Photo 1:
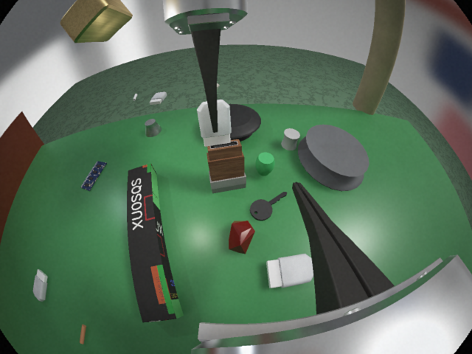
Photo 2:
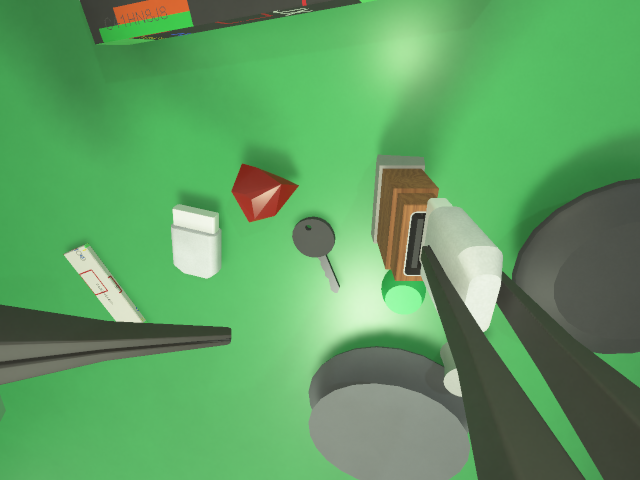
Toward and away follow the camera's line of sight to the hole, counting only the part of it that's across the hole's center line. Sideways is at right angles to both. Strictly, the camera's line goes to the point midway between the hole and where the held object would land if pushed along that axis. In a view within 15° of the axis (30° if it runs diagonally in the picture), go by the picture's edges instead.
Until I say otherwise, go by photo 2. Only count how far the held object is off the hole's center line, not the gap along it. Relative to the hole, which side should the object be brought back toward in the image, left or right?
Left
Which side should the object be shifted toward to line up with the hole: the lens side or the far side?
the far side
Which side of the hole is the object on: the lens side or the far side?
the lens side
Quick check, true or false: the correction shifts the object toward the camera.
False
